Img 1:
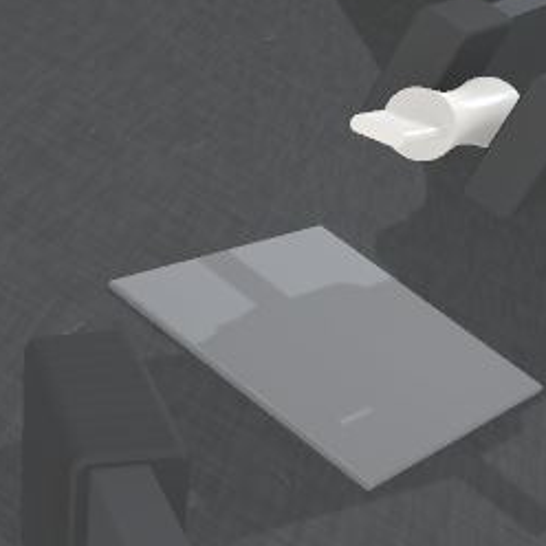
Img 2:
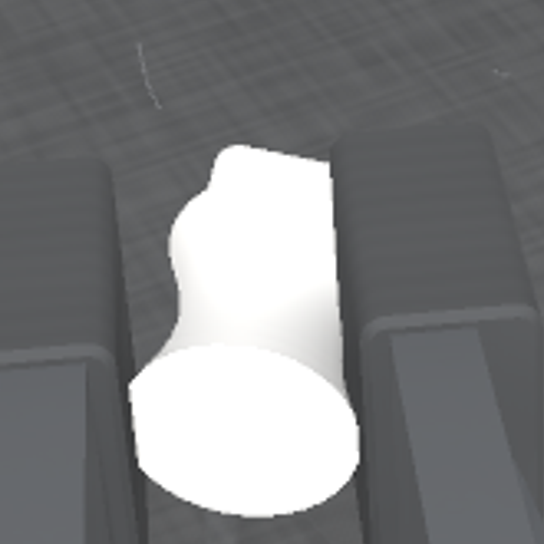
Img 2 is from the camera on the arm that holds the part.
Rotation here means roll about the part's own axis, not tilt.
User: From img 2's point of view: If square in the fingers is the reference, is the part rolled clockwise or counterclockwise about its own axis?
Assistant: clockwise
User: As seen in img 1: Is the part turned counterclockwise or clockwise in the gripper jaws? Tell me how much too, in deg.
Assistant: 14° counterclockwise
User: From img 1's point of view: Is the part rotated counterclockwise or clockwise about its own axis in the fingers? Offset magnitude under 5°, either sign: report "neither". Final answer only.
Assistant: counterclockwise
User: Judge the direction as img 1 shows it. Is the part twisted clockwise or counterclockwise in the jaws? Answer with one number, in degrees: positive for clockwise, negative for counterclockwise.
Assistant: -14
